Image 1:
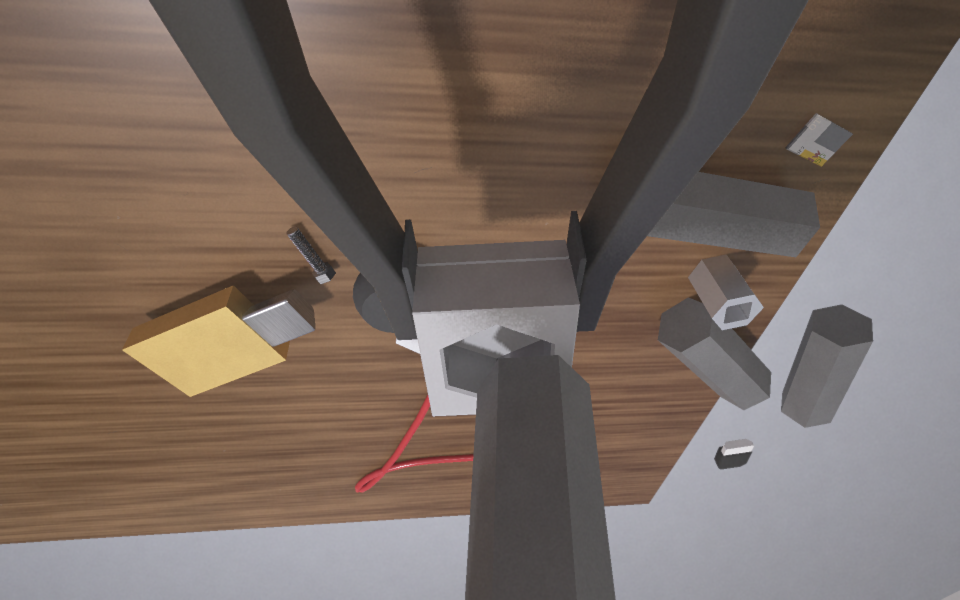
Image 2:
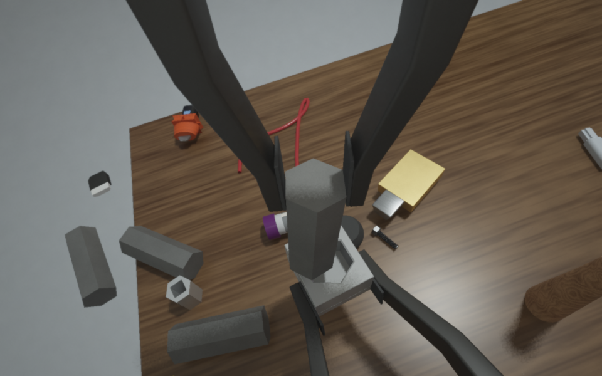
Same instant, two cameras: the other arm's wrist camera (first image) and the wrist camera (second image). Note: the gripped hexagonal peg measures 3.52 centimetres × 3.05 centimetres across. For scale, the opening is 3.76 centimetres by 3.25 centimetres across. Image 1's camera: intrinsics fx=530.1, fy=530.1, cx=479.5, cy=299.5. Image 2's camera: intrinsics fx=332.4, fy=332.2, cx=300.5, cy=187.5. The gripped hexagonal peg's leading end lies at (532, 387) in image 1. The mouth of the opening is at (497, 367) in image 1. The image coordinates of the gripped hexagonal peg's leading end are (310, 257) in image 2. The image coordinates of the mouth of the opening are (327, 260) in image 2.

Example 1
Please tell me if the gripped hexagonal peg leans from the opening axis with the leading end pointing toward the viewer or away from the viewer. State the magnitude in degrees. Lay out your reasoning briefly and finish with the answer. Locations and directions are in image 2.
If it were straight, the gripped hexagonal peg would be seen about 23° from end-on
It's seen about 25° from end-on
Its back end leans 25 - 23 = 2° away from the viewer, so its leading end points toward the viewer
Final answer: toward, 2 degrees
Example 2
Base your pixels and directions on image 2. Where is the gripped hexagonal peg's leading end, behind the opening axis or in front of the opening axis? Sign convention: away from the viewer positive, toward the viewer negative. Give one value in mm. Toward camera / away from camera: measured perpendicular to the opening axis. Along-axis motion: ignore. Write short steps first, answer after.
Image 2: leading end at (310, 257), opening at (327, 260)
Image 1: leading end at (532, 387), opening at (497, 367)
Let g be the gap along the axis, d the offset away from image 2's camera, and s the offset to the right in image 2
s ≈ -12.4 mm
In image 2 it looks 1.7 mm out along the axis: 0.39 g + 0.92 d + 0.06 s = 1.7
In image 1 it looks 6.8 mm out along the axis: 0.79 g + 0.55 d - 0.28 s = 6.8
Solving: g = 3.4 mm, d = 1.2 mm
Final answer: +1.2
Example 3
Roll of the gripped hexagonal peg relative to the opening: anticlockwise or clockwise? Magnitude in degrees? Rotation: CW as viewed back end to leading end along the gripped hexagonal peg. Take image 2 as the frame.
clockwise, 24 degrees
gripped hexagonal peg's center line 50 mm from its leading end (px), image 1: (537, 552)
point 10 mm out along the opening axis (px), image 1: (499, 394)
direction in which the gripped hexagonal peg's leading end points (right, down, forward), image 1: [0.05, -0.71, 0.71]
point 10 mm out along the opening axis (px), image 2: (327, 254)
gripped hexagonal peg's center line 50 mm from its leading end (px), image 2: (312, 221)
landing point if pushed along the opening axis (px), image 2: (310, 259)
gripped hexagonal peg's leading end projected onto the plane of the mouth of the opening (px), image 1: (531, 378)
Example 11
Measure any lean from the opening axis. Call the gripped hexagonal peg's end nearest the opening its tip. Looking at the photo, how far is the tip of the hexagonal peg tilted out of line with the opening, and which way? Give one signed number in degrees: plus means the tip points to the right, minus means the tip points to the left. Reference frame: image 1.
4°
